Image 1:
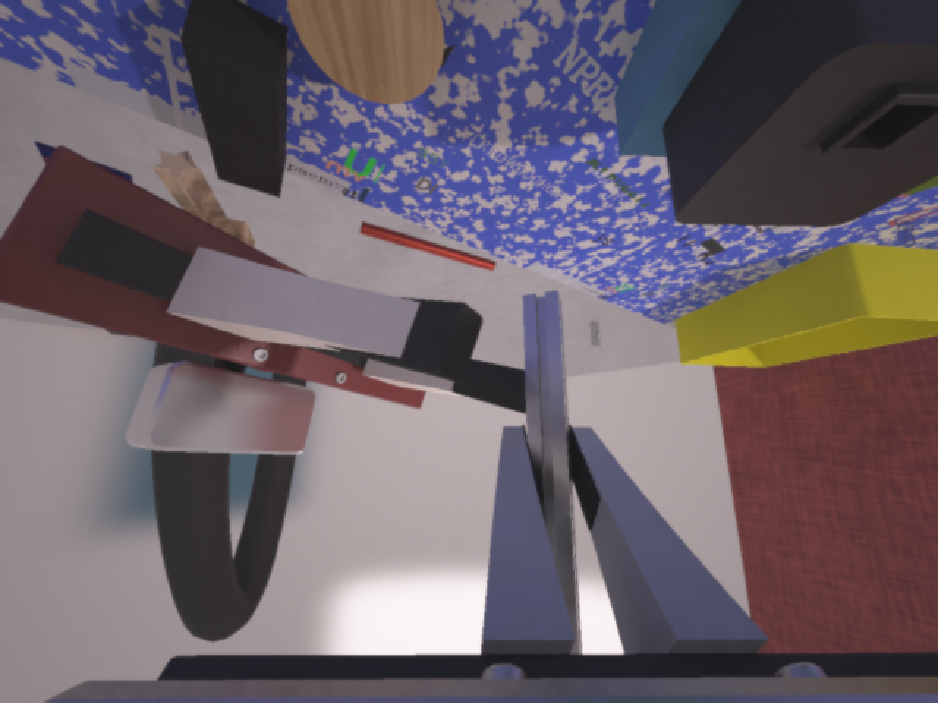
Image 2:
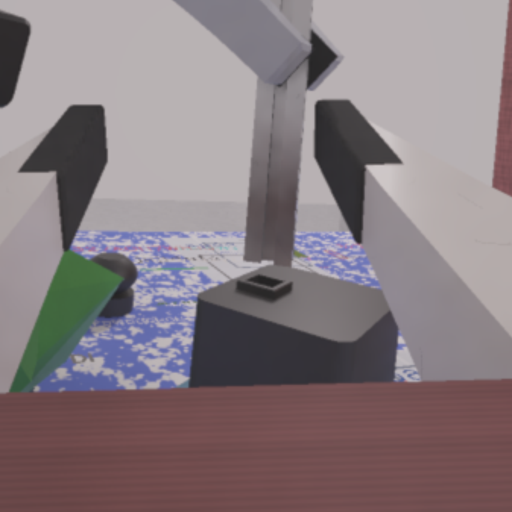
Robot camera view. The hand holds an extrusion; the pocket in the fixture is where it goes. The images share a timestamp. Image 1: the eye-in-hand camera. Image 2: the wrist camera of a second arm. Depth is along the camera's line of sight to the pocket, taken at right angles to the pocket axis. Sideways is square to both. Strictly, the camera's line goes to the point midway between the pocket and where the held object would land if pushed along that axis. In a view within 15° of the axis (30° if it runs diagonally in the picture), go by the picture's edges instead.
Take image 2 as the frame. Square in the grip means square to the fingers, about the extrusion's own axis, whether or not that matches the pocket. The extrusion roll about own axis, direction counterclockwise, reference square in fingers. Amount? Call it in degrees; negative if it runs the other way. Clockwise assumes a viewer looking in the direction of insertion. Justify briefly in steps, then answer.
Across its leading end, its midline runs from (246, 255) to (292, 261)
Square in the fingers, that would run from (248, 254) to (290, 263)
So it's rolled about 21° counterclockwise
=> 21
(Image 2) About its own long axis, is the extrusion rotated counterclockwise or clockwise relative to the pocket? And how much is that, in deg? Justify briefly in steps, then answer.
Across its leading end, its midline runs from (246, 255) to (292, 261)
Matched to the pocket, that would run from (248, 254) to (290, 263)
So it's rolled about 21° counterclockwise
=> Counterclockwise, 21 deg
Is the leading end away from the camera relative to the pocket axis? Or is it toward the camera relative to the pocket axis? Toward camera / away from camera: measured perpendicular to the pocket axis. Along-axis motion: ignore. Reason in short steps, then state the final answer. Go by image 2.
Image 2: leading end at (269, 258), pocket at (265, 280)
Image 1: leading end at (542, 299), pocket at (889, 128)
Let g be the gap along the axis, d the offset away from image 2's camera, and s the offset to the right in image 2
s ≈ 0.5 mm
In image 2 it looks 4.6 mm out along the axis: 0.96 g + 0.28 d = 4.6
In image 1 it looks -65.4 mm across the axis (right is positive): 0.84 d - 0.54 s = -65.4
Solving: g = 27.4 mm, d = -77.5 mm
=> Toward
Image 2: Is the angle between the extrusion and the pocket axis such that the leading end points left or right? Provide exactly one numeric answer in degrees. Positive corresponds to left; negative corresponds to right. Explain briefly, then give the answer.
Leading end at (269, 258)
50 mm back along its center line: (287, 26)
If it were straight, that would be at (291, 26)
The difference has a component of 4.6 px left
At about 4.68 px/mm, that's 4.6 / 4.68 = 1.0 mm
Its rear end leans asin(1.0 / 50) = 1° that way, so its leading end points right
=> -1
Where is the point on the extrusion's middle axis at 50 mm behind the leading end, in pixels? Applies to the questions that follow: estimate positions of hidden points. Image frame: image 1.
(550, 477)
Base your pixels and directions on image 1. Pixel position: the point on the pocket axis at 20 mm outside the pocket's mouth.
(914, 209)
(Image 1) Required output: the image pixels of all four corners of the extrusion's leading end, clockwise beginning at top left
(522, 295), (558, 290), (561, 303), (529, 307)
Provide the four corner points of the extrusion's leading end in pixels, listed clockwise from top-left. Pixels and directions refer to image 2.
(249, 250), (294, 256), (291, 267), (243, 261)
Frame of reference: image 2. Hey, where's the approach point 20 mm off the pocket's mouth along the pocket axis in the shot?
(270, 222)
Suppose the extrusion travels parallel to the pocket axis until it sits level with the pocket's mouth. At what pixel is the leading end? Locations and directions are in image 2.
(257, 386)
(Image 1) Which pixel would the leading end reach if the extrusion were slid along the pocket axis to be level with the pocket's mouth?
(539, 218)
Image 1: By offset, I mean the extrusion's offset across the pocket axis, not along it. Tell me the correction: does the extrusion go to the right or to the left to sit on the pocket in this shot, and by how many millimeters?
To the right, 75.8 millimeters
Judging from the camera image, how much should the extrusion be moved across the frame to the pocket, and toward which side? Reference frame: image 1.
75.8 mm toward the right
